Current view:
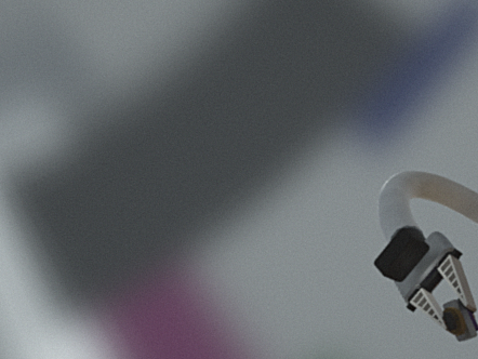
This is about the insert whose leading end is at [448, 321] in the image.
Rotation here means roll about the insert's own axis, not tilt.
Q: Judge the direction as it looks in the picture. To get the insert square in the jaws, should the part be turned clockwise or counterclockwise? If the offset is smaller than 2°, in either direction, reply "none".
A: Counterclockwise

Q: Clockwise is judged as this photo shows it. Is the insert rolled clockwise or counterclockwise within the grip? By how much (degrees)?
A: Clockwise, 24°

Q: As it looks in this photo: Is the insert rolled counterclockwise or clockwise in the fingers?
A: Clockwise
